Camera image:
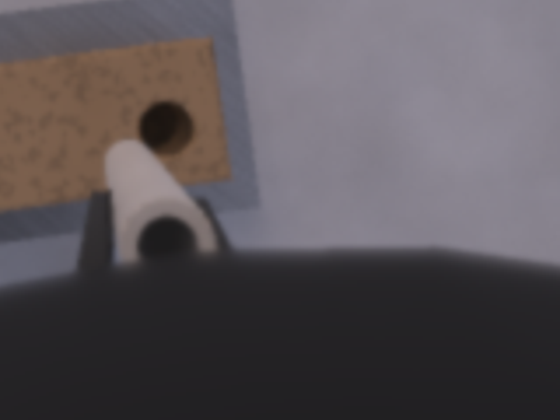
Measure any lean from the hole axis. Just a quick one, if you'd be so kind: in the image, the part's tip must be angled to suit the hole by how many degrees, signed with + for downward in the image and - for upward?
-2°

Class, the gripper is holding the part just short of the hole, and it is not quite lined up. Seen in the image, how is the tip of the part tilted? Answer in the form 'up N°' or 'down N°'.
down 2°

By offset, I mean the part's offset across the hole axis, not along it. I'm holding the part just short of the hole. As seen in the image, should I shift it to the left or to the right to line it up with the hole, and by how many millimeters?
To the right, 10 mm

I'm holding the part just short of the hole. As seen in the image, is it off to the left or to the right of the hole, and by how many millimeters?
To the left, 10 mm

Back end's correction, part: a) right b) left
a

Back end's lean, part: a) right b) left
b

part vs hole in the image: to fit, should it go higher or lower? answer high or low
high

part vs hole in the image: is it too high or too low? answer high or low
low

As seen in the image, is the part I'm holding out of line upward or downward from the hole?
downward
